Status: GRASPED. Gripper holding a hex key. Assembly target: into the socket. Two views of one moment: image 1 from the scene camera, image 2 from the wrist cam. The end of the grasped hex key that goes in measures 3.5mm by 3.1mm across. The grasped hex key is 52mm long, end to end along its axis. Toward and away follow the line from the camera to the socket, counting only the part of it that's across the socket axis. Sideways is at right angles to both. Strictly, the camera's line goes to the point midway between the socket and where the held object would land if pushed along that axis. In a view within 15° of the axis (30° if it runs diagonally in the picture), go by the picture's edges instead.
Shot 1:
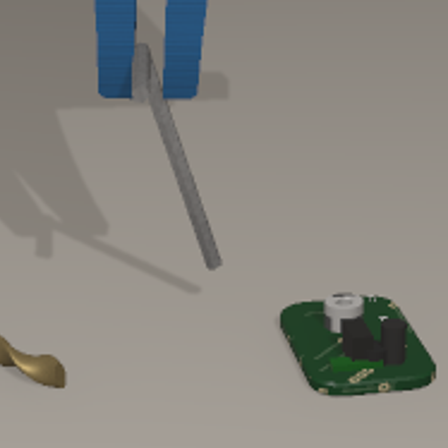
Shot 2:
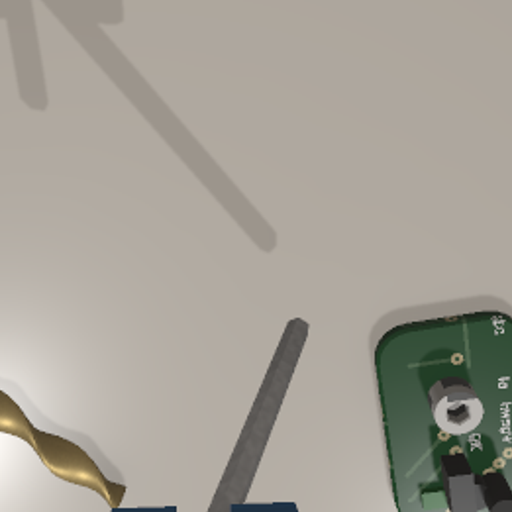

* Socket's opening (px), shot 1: (343,301)
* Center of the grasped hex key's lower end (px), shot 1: (214,265)
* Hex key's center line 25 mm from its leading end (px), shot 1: (179,164)
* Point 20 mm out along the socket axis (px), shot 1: (345,207)
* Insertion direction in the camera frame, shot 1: [0.11, 0.87, 0.47]
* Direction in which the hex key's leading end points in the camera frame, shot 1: [0.38, 0.76, 0.53]
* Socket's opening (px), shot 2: (458,413)
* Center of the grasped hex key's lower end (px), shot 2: (298,326)
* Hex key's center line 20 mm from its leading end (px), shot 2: (266,406)
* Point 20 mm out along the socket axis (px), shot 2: (494,488)
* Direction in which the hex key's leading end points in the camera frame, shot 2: [0.30, -0.46, 0.84]
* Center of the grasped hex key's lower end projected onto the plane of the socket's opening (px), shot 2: (297,321)
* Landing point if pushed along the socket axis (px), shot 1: (214,273)
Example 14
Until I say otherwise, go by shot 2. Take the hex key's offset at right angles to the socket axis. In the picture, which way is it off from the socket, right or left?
left
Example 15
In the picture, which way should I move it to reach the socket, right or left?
right
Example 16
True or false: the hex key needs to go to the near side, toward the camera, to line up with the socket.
False
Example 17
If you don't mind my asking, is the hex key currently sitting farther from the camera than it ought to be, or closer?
closer
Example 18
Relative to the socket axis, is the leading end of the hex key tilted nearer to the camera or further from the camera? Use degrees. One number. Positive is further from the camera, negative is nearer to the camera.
-3
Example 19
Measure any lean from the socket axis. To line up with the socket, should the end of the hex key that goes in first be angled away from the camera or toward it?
away
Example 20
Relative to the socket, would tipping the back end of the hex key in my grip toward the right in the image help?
Yes
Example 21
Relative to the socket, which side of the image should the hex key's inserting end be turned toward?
Left
